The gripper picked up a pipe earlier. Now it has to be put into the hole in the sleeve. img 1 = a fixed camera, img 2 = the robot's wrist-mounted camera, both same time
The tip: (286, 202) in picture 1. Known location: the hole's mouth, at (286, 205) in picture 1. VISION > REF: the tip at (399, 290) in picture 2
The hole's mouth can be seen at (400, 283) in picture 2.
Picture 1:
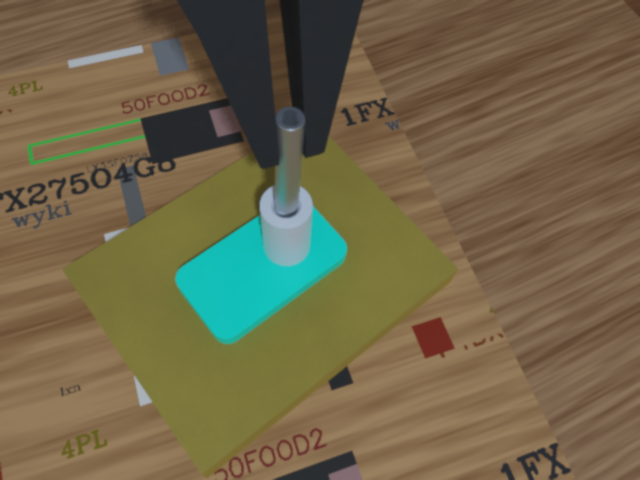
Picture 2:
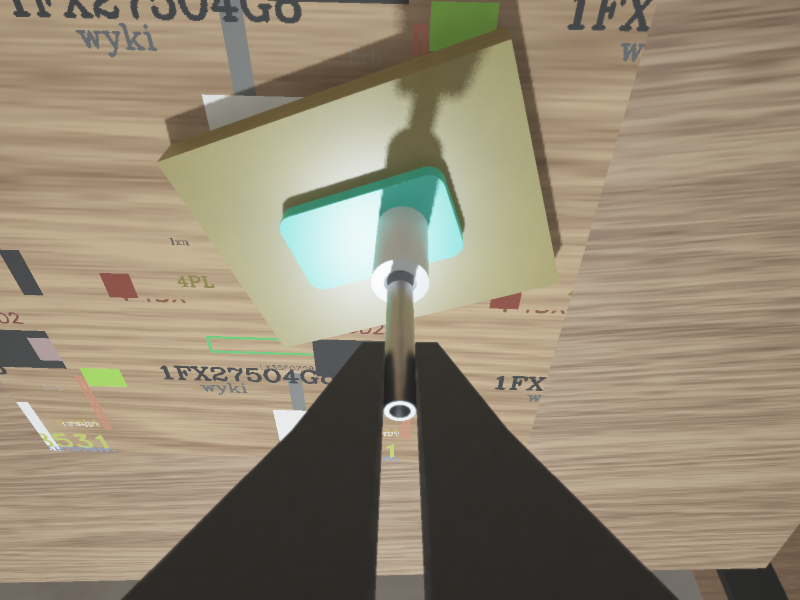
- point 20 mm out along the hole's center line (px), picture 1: (285, 173)
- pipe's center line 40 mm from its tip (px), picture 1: (289, 130)
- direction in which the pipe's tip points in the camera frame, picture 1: [-0.08, 0.45, 0.89]
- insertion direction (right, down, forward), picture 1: [-0.05, 0.45, 0.89]
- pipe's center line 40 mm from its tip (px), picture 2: (399, 394)
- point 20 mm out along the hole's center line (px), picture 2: (398, 327)
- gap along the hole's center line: 2.8 mm
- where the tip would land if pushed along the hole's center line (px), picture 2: (400, 284)
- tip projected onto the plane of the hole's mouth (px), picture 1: (286, 207)

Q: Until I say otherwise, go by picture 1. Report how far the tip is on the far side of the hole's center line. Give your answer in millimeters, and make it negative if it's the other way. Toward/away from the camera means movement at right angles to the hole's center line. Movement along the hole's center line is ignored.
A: -0.7

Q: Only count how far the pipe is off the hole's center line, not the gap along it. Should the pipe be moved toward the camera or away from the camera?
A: away from the camera
